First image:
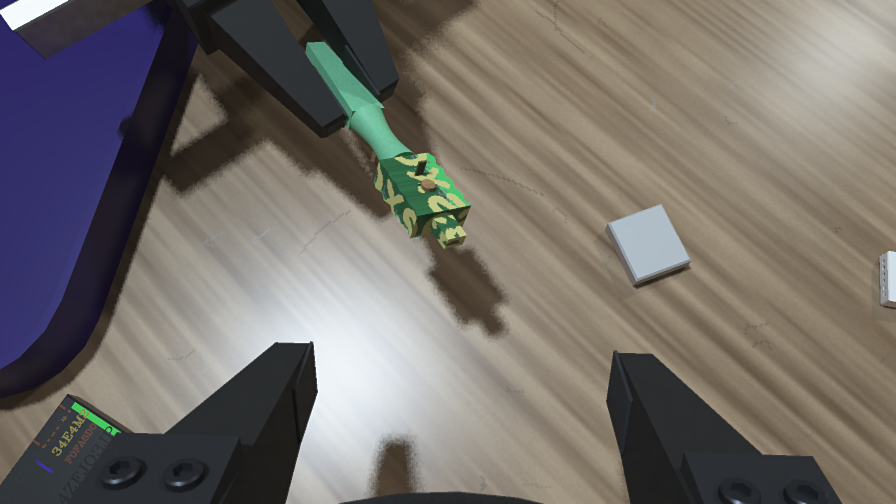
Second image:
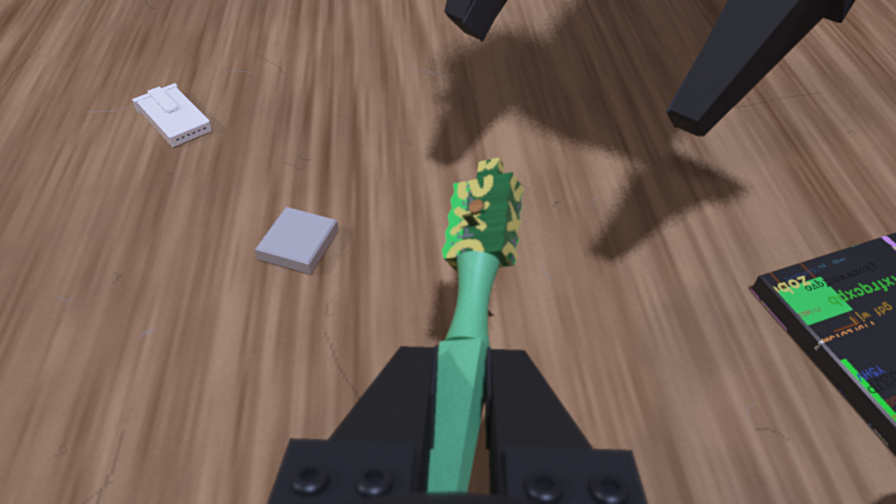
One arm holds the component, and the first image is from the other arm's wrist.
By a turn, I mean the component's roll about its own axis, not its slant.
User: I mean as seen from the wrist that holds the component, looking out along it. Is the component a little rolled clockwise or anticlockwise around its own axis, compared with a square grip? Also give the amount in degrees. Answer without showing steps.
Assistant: 28 degrees anticlockwise
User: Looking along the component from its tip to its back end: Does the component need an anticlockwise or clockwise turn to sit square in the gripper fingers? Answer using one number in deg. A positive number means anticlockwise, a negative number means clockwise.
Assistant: +28
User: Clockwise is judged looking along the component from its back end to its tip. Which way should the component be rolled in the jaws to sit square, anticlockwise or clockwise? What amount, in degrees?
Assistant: 28 degrees clockwise
